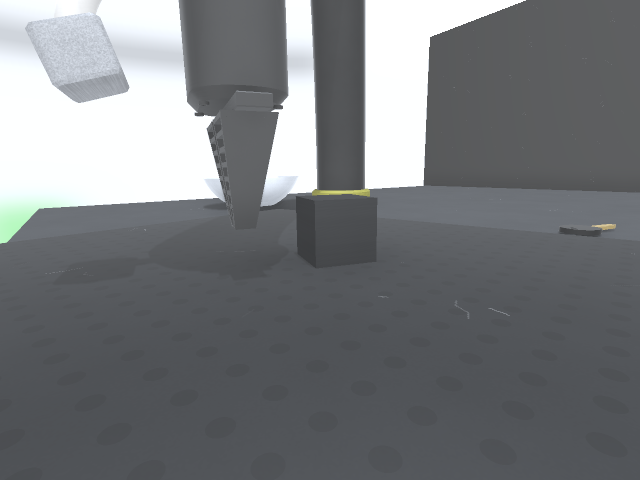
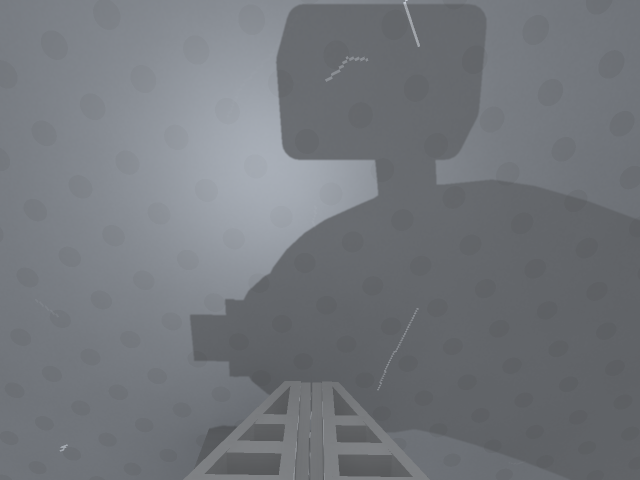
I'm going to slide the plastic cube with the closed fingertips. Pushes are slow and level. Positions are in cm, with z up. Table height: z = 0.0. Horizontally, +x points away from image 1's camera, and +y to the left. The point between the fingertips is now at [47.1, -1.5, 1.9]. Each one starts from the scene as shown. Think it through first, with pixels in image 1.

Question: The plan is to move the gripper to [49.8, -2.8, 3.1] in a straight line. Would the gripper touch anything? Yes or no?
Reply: Path of the gripper's tip: [243, 227] to [272, 201]
Height above the table: 1.9 cm to 3.1 cm
Nothing is in the way.
Answer: No

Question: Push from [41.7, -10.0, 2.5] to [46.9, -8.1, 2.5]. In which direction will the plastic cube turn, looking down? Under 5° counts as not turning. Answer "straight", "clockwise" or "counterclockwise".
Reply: Center of mass: [334, 227]
Path: [421, 231] to [361, 215]
Looking along the push, its line passes 1.2 cm right of the center of mass.
Pushing on the right turns it counterclockwise.
Answer: counterclockwise

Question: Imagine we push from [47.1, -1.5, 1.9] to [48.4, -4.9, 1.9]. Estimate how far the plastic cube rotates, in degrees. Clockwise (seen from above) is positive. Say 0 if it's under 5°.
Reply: Center of mass: [334, 227]
Path: [243, 227] to [303, 222]
Looking along the push, its line passes 1.7 cm left of the center of mass.
Pushing on the left turns it clockwise.
Answer: 6

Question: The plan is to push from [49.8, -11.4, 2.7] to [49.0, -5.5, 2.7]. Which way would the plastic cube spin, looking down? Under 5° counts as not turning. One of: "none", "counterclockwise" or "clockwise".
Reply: Center of mass: [334, 227]
Path: [407, 205] to [314, 208]
Looking along the push, its line passes 1.8 cm right of the center of mass.
Pushing on the right turns it counterclockwise.
Answer: counterclockwise

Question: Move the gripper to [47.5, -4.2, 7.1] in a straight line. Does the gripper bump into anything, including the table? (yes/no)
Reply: Path of the gripper's tip: [243, 227] to [287, 131]
Height above the table: 1.9 cm to 7.1 cm
Nothing is in the way.
Answer: no

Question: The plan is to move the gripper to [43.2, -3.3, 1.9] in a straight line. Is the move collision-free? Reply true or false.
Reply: Path of the gripper's tip: [243, 227] to [263, 240]
Height above the table: 1.9 cm to 1.9 cm
Nothing is in the way.
Answer: true
